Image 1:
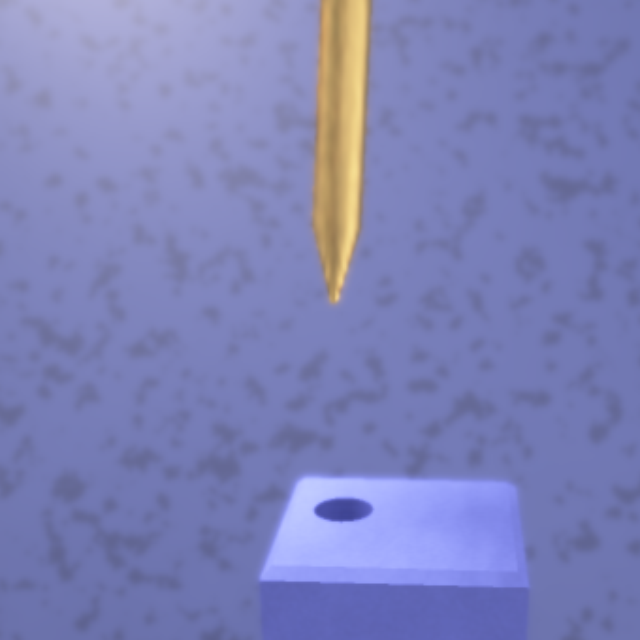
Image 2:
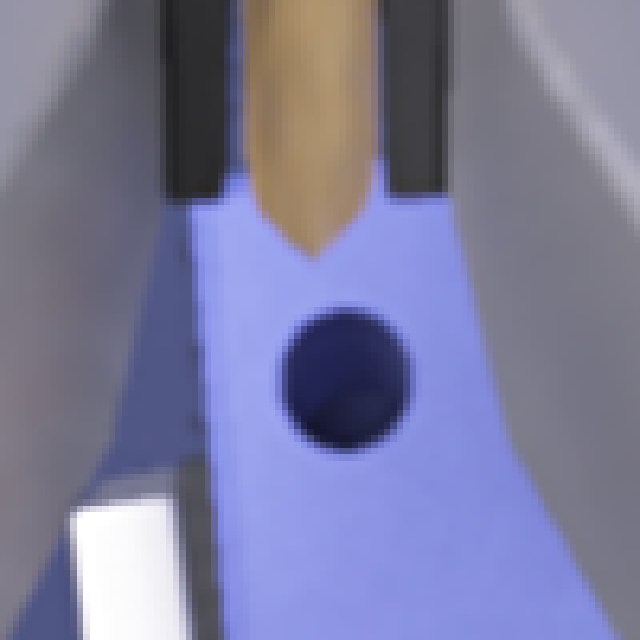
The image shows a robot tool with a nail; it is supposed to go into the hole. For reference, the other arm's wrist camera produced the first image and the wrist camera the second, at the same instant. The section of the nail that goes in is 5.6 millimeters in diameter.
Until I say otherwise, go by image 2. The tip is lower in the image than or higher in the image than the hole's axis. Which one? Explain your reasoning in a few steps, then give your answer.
Tip at [312, 254], hole at [345, 379]
Gap along the axis ≈ 25.0 mm
Pushed straight in, it lands at [329, 361]
Its miss has a component of 18.6 px toward the top of the picture
Scale that way ≈ 20.33 px/mm
Offset = 18.6 / 20.33 = 0.9 mm
=> higher
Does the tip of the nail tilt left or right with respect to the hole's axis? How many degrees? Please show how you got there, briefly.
Tip at [312, 254]
20 mm back along its center line: [309, 66]
If it were straight, that would be at [295, 147]
The difference has a component of 12.7 px right
At about 23.44 px/mm, that's 12.7 / 23.44 = 0.5 mm
Its back end leans asin(0.5 / 20) = 1° that way, so its tip points left
=> left, 1°
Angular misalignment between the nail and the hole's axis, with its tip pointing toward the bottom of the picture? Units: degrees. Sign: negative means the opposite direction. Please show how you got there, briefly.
Tip at [312, 254]
20 mm back along its center line: [309, 66]
If it were straight, that would be at [295, 147]
The difference has a component of 82.5 px toward the top of the picture
At about 24.25 px/mm, that's 82.5 / 24.25 = 3.4 mm
Its back end leans asin(3.4 / 20) = 10° that way, so its tip points toward the bottom of the picture
=> 10
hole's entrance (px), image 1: [343, 509]
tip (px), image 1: [333, 303]
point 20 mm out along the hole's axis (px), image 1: [340, 349]
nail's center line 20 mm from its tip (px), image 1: [341, 118]
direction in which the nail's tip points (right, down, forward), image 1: [-0.06, 0.98, 0.21]
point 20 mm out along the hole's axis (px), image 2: [333, 298]
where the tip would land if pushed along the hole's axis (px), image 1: [338, 505]
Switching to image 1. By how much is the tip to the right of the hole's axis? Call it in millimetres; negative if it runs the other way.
-0.6
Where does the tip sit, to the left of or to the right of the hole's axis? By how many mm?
left, 0.6 mm
